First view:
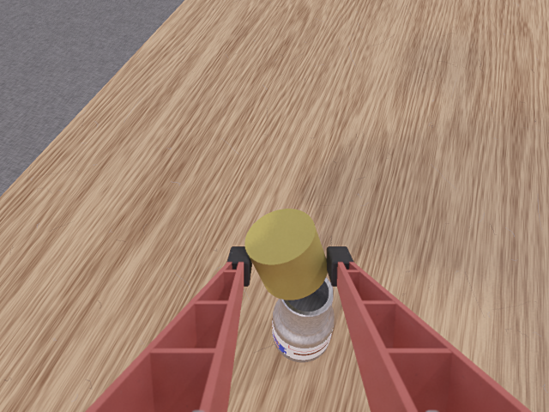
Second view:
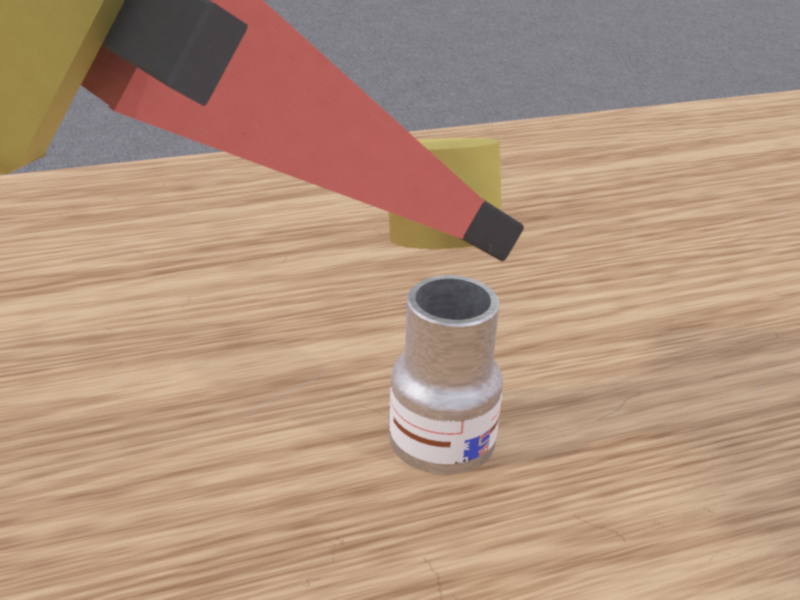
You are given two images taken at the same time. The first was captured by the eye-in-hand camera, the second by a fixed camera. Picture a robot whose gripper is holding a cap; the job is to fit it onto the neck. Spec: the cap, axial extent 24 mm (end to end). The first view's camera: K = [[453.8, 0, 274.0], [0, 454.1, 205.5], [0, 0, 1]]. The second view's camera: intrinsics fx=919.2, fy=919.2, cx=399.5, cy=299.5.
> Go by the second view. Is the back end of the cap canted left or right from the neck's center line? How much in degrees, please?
6° left
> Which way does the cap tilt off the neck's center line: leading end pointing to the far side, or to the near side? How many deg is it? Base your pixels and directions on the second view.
18° to the near side
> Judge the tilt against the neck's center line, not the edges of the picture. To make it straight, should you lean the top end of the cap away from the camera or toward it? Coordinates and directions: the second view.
toward
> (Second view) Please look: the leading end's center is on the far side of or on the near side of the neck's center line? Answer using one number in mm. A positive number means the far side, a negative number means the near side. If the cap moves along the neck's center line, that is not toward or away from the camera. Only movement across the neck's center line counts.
5.3
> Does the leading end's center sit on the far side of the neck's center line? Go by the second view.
Yes
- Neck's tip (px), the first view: (307, 291)
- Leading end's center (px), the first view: (295, 271)
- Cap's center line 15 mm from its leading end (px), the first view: (285, 249)
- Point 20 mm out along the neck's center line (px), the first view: (310, 268)
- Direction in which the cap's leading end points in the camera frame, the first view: [0.29, 0.69, 0.66]
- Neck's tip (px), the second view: (453, 298)
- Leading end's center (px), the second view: (445, 237)
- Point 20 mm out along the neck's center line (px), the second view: (458, 229)
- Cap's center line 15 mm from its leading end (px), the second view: (443, 178)
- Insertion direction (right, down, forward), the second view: [-0.03, 0.84, 0.55]
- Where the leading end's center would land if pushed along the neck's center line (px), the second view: (442, 286)
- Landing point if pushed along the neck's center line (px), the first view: (293, 288)
